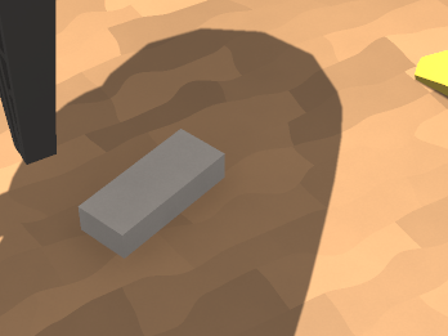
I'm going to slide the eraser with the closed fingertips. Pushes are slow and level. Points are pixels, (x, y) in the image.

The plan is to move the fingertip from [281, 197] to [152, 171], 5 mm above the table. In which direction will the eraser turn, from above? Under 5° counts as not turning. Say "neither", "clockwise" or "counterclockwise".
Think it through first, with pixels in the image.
In the image, it goes mostly left.
The center of mass is at [153, 191].
The push's line passes above the center of mass.
Pushing left, above the center of mass, turns it counterclockwise.
Answer: counterclockwise
